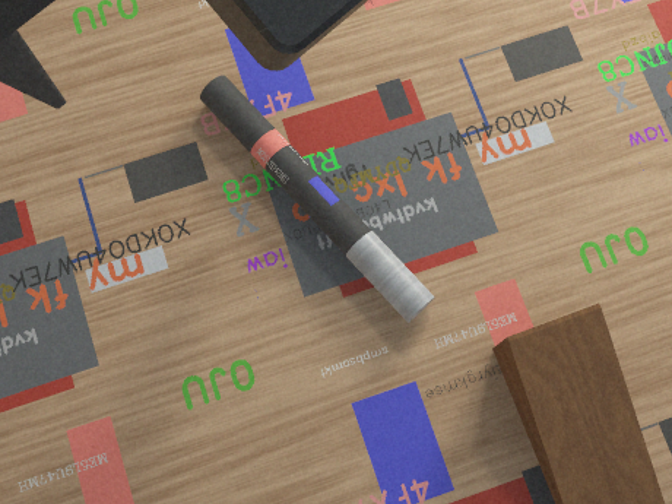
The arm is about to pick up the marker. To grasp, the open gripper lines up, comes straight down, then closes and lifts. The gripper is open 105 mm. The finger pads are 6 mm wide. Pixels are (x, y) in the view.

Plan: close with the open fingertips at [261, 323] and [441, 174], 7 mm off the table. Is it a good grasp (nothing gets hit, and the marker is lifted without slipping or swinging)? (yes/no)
yes
